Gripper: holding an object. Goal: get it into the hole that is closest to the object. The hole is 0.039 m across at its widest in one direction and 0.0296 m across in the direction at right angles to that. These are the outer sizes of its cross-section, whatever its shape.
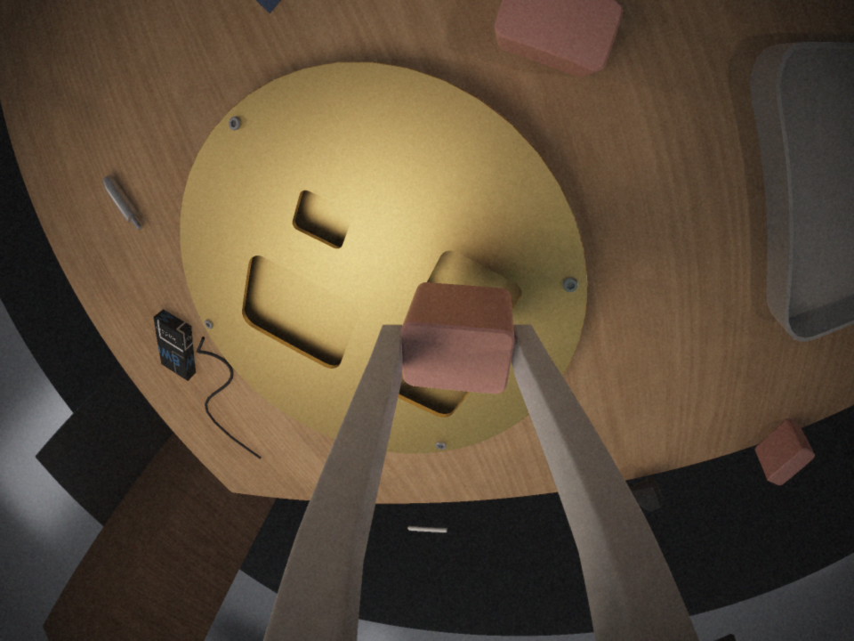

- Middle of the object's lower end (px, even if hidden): (462,314)
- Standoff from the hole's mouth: 15.7 mm
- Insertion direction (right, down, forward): [0.21, -0.53, 0.82]
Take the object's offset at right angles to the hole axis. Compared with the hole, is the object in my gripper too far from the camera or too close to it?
It's too far from the camera.
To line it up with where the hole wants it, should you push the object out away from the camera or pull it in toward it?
Pull in
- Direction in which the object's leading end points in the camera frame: [0.15, -0.53, 0.83]
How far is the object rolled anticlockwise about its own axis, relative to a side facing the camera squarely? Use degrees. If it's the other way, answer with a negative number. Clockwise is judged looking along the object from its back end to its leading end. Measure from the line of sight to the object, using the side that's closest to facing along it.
3.8
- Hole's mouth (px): (470,294)
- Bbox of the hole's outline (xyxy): [417, 246, 526, 337]
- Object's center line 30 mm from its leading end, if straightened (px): (450,360)
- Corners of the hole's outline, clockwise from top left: (445,246), (526,289), (492,337), (417,299)
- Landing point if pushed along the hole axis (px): (466,296)
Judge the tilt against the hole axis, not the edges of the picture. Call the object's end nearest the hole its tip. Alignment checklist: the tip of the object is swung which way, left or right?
left
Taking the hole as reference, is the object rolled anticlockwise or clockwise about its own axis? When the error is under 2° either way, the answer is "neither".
Anticlockwise
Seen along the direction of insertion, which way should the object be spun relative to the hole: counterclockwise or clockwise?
It should be spun clockwise.
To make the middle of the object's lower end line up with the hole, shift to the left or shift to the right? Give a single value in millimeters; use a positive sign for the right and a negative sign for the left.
1.4
